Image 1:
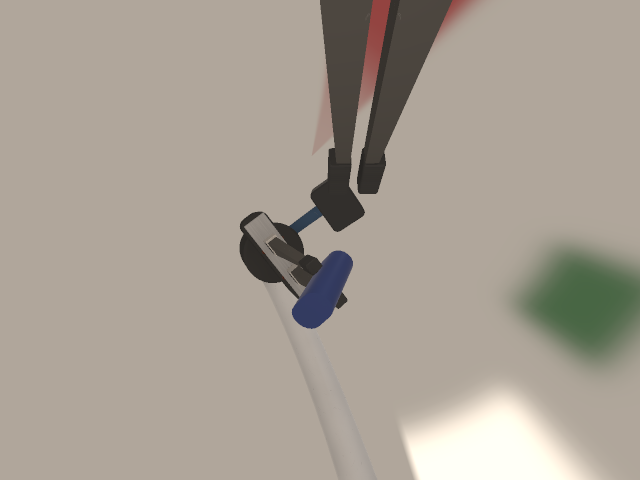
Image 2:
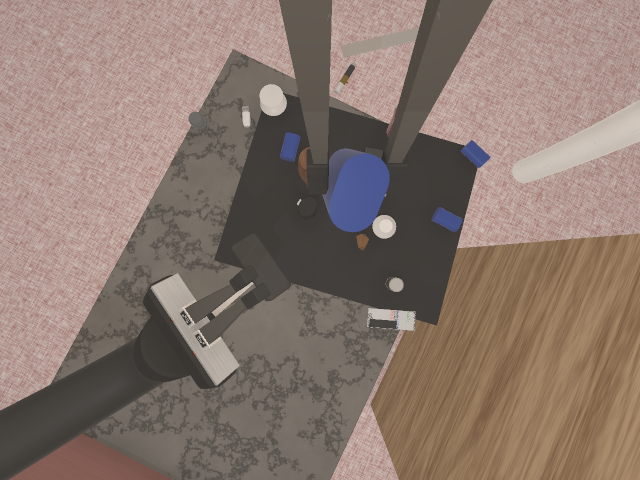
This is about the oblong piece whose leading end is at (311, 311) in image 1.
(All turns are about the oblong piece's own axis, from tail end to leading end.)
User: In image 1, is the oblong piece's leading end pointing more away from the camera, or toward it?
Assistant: toward
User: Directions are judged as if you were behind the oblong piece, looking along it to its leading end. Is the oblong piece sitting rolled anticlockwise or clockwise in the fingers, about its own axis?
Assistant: clockwise
